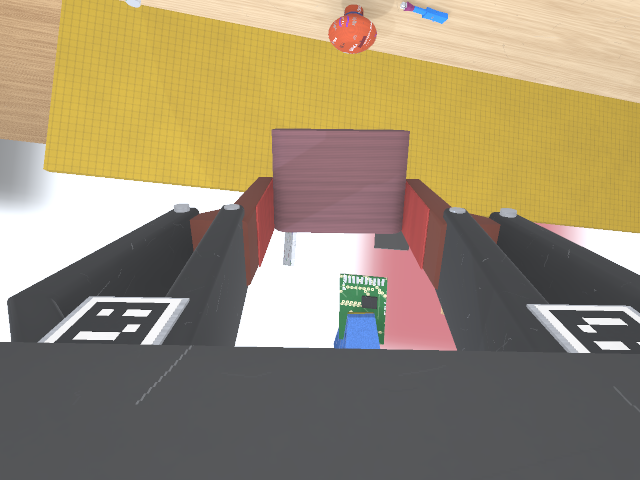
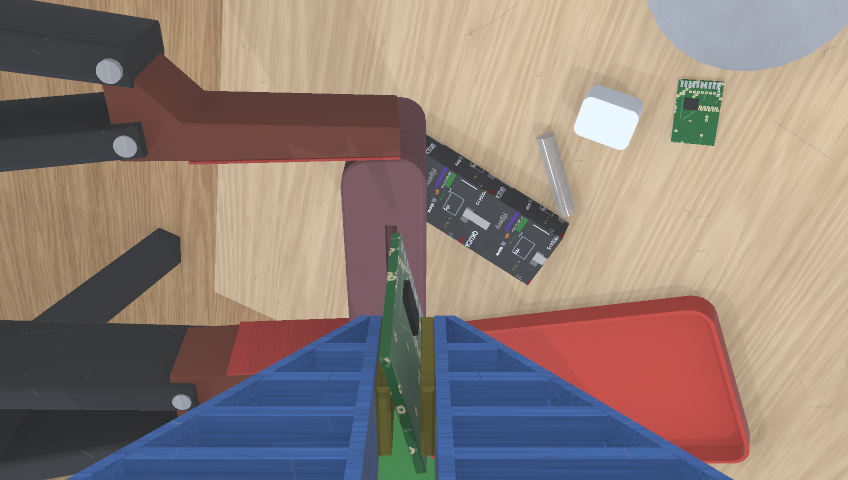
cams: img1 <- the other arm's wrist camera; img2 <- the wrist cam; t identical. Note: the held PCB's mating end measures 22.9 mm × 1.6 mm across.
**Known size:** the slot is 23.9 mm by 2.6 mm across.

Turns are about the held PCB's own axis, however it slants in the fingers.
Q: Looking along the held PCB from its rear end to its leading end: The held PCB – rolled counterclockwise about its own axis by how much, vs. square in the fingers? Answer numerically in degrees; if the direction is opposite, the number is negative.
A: +12.8

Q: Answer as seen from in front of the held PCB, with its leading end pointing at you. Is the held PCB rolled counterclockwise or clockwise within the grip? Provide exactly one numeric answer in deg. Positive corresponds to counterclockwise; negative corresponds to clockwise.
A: -12.8

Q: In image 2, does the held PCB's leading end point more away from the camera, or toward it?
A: away
